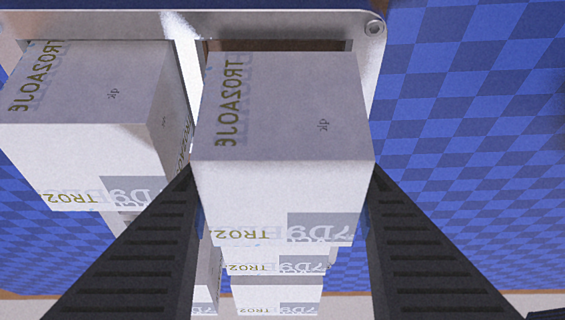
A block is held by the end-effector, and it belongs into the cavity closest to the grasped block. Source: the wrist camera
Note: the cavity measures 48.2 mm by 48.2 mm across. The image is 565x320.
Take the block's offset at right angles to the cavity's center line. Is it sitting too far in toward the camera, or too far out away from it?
Too far in toward the camera
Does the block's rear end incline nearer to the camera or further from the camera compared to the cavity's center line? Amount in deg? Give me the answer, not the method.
0°
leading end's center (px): [282, 104]
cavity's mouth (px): [274, 98]
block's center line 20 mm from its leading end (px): [282, 147]
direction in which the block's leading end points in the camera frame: [0.00, -0.78, 0.62]
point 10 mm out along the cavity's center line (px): [274, 117]
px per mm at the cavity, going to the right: 2.7
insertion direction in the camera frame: [0.00, -0.78, 0.62]
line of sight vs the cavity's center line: 43°
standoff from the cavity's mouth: 7 mm
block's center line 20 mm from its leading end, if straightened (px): [282, 147]
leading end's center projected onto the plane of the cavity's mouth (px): [282, 92]
